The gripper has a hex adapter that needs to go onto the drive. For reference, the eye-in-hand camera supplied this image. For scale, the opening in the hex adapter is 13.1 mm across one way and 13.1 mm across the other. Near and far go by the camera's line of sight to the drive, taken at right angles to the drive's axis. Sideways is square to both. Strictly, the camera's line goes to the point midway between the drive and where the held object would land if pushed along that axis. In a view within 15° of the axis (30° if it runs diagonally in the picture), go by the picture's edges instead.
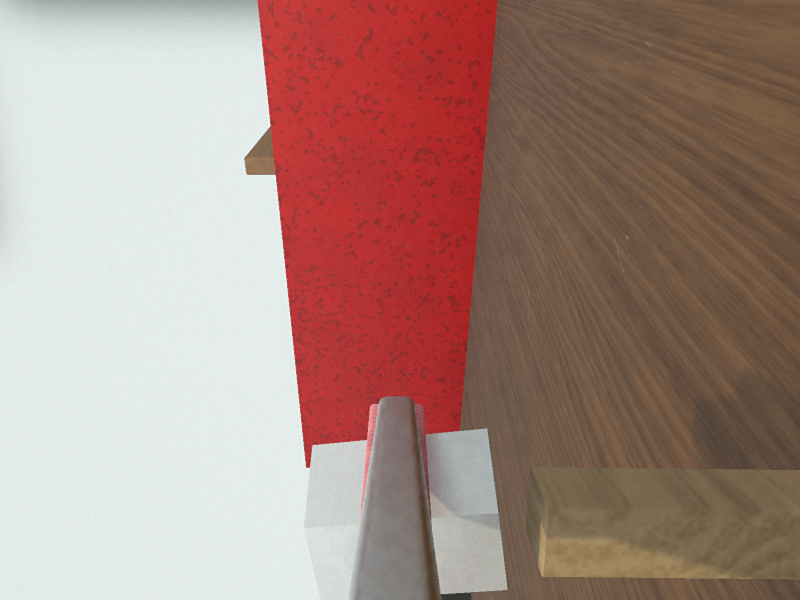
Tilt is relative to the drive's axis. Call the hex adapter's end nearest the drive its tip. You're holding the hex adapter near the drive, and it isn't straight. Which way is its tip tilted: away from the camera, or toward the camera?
toward
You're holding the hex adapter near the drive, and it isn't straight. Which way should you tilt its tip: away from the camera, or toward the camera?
away
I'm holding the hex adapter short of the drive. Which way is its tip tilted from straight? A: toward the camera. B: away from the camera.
A
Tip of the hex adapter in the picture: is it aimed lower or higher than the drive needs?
higher
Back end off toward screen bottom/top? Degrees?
Toward screen bottom, 5°
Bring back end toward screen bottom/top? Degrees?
Toward screen top, 5°
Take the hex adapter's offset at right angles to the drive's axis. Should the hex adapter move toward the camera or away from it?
toward
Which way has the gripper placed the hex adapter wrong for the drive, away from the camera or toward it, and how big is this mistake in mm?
Away from the camera, 4.0 mm.
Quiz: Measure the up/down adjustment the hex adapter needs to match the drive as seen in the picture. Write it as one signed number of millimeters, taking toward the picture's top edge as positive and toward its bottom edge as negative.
-2.9 mm
